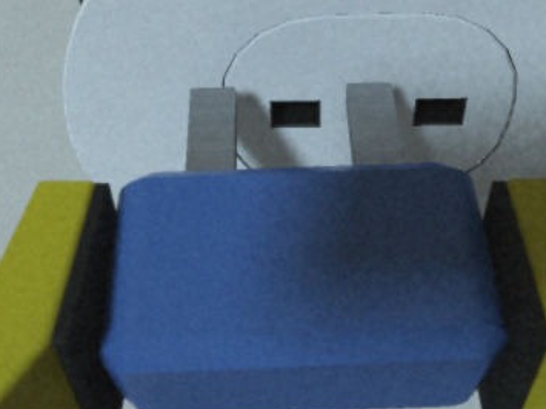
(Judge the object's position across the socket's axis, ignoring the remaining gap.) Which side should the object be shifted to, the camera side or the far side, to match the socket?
The far side, 7.6 mm.
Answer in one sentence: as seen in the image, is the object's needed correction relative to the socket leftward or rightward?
Its needed correction is rightward.
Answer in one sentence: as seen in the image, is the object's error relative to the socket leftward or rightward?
Its error is leftward.
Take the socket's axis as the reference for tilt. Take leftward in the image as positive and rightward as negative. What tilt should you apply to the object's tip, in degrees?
-2°
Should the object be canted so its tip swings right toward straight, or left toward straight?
Right
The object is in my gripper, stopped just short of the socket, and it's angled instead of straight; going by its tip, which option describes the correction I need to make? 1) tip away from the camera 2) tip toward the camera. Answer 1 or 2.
1
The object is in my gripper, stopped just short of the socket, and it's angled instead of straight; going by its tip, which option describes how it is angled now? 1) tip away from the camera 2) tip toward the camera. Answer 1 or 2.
2
